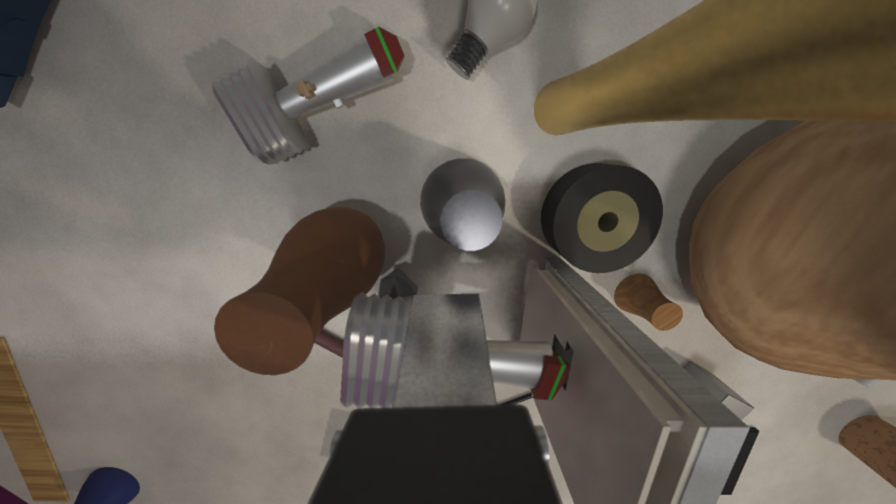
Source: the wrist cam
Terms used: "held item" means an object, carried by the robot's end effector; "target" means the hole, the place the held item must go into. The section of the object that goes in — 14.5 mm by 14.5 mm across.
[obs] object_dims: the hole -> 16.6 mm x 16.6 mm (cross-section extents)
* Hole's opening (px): (560, 356)
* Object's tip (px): (563, 367)
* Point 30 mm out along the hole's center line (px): (478, 354)
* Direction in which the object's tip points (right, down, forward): [0.98, 0.13, 0.14]
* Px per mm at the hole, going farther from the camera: 1.1
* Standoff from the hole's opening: 2.7 mm
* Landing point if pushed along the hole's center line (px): (571, 367)
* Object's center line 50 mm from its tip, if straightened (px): (412, 364)

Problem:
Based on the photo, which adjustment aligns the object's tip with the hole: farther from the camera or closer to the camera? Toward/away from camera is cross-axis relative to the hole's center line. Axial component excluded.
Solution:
Farther

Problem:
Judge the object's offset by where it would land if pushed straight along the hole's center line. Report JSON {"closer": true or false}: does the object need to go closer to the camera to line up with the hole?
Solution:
{"closer": false}

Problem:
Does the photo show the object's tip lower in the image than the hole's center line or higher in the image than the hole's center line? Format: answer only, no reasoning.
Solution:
Lower

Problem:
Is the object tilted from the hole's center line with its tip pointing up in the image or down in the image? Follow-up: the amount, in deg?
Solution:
Down, 3°

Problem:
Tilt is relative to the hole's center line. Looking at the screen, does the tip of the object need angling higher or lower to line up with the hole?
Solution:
Higher

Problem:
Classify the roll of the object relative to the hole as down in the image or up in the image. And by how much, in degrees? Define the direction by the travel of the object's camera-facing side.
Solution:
Down, 6°

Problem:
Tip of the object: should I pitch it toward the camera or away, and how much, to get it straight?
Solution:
Toward, 7°
